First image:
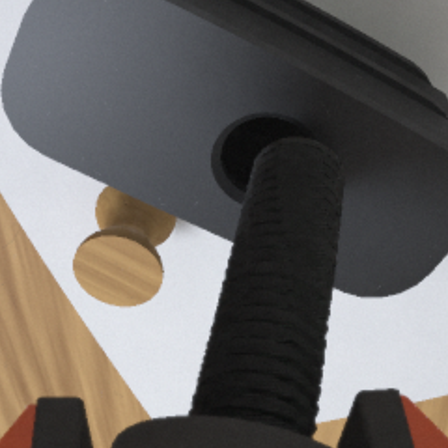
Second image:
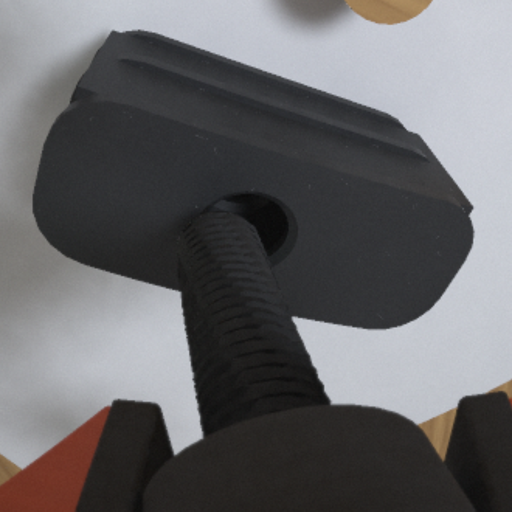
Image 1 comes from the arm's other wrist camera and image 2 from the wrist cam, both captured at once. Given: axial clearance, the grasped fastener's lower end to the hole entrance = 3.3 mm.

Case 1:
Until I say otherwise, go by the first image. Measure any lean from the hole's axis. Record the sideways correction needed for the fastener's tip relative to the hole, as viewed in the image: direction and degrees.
Left, 7°
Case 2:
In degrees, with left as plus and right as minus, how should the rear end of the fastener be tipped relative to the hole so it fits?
-7°
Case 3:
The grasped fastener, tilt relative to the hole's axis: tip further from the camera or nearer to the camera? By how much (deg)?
8° nearer
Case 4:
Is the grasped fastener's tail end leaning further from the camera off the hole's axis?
yes
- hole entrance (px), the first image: (267, 163)
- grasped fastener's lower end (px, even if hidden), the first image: (299, 172)
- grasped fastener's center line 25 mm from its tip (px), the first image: (284, 255)
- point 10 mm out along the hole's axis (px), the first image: (266, 188)
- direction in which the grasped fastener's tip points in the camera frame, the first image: [0.19, -0.65, 0.73]
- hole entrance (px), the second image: (246, 234)
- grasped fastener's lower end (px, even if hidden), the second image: (217, 247)
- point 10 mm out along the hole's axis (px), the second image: (249, 261)
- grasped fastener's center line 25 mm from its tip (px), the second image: (234, 308)
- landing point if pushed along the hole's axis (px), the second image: (217, 238)
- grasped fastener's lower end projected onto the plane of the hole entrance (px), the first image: (298, 164)
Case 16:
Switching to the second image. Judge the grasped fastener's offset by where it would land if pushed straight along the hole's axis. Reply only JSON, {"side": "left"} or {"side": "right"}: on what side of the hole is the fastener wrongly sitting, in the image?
{"side": "left"}
